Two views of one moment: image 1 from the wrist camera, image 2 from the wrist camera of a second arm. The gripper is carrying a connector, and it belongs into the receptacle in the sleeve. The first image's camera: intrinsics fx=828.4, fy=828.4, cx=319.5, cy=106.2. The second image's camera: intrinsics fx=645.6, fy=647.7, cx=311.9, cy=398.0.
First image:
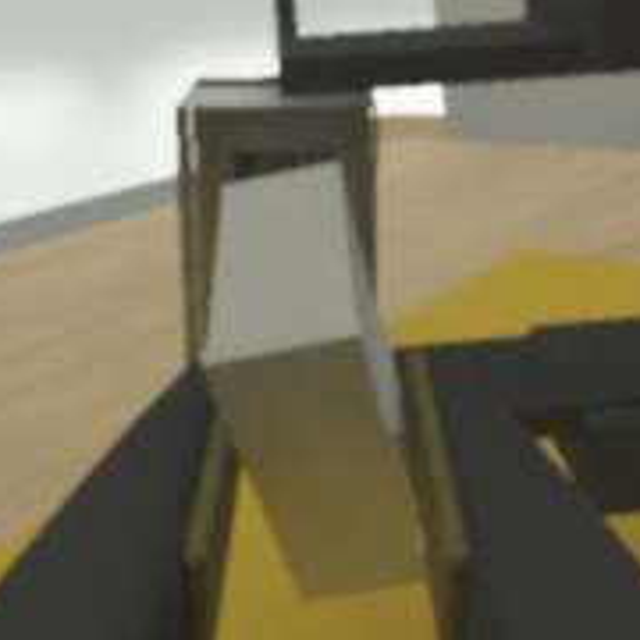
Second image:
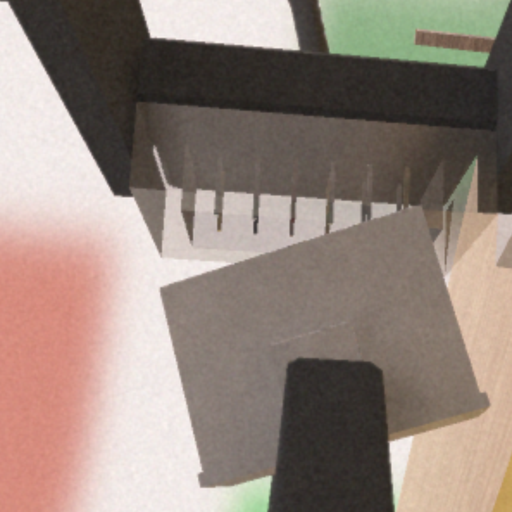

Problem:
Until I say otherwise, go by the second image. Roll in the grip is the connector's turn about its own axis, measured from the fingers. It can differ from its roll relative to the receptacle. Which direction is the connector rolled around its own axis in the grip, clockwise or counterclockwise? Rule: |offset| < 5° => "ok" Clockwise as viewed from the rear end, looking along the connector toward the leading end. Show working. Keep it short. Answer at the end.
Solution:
Across its leading end, its midline runs from [176, 300] to [419, 223]
Square in the fingers, that would run from [169, 291] to [416, 235]
So it's rolled about 12° counterclockwise
Answer: counterclockwise
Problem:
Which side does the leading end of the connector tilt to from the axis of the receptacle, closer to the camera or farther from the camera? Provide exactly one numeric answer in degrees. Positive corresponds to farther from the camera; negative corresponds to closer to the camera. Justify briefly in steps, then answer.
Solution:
If it were straight, the connector would be seen about 70° from end-on
It's seen about 69° from end-on
Its rear end leans 70 - 69 = 1° closer to the camera, so its leading end points farther from the camera
Answer: 1
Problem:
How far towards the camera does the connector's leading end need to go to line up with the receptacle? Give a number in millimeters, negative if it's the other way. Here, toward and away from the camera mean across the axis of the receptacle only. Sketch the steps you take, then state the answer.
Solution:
The second image: leading end at [295, 262], receptacle at [310, 239]
The first image: leading end at [315, 288], receptacle at [279, 285]
Let g be the gap along the axis, d the offset away from the second image's camera, and s the offset to the right in the second image
s ≈ -2.2 mm
In the second image it looks 3.6 mm out along the axis: 0.93 g + 0.37 d = 3.6
In the first image it looks 4.9 mm across the axis (right is positive): -0.99 d + 0.17 s = 4.9
Solving: g = 6.0 mm, d = -5.3 mm
Answer: -5.3
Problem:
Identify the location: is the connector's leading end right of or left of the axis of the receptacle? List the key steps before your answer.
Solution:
Leading end at [295, 262], receptacle at [310, 239]
Gap along the axis ≈ 6.1 mm
Pushed straight in, it lands at [297, 224]
Its miss has a component of 13.6 px left
Scale that way ≈ 6.33 px/mm
Offset = 13.6 / 6.33 = 2.1 mm
Answer: left
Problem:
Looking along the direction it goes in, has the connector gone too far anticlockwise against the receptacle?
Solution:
Yes
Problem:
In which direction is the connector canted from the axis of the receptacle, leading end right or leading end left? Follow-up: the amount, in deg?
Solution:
17° left
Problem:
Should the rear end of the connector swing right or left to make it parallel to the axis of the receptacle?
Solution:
left
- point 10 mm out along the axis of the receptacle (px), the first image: [275, 318]
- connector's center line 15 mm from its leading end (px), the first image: [320, 375]
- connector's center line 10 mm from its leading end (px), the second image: [312, 324]
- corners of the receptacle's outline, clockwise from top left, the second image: [180, 210], [442, 229], [419, 263], [192, 247]
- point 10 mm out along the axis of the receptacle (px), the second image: [307, 298]
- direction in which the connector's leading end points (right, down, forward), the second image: [-0.26, -0.95, 0.16]
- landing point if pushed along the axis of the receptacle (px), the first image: [316, 269]
